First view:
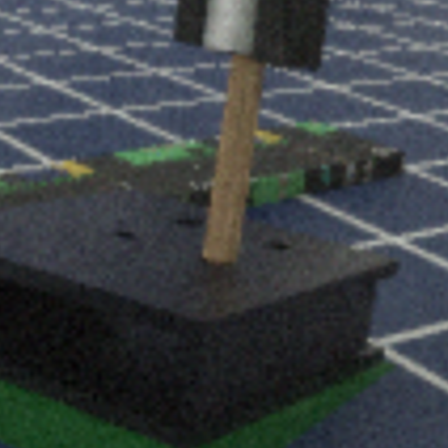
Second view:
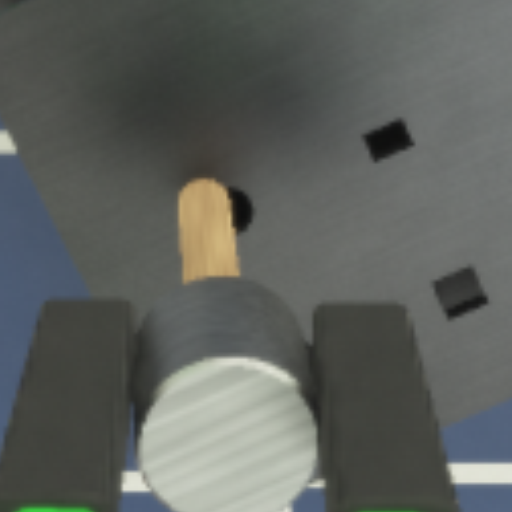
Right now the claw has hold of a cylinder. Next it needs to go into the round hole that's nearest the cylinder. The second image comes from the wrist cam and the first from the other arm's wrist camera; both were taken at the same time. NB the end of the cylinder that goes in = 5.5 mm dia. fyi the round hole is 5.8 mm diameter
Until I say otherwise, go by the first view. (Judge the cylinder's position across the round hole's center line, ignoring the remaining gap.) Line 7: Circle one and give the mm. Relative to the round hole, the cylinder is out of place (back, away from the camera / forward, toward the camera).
Forward, toward the camera, 3.0 mm
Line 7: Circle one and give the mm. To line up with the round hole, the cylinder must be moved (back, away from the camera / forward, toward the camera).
Back, away from the camera, 3.0 mm
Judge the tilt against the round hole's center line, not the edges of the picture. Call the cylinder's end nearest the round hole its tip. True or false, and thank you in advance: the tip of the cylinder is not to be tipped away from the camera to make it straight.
False
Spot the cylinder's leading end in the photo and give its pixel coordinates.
(218, 264)
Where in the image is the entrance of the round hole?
(217, 261)
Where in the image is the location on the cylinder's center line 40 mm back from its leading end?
(254, 18)
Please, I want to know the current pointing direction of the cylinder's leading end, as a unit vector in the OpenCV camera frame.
[-0.13, 0.98, 0.17]
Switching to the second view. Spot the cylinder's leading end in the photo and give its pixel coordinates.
(203, 199)
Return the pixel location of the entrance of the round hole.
(227, 212)
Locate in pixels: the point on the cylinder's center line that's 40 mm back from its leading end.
(222, 386)
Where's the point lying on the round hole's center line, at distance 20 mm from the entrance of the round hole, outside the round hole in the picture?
(226, 282)
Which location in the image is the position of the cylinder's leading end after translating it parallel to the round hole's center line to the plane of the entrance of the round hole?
(203, 198)
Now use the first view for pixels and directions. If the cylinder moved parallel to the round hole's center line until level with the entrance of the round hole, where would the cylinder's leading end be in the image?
(218, 266)
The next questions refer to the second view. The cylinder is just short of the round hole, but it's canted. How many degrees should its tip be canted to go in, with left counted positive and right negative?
-3°
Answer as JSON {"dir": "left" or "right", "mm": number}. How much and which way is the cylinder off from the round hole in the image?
{"dir": "left", "mm": 2.7}
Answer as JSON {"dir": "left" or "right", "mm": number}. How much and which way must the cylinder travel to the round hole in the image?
{"dir": "right", "mm": 2.7}
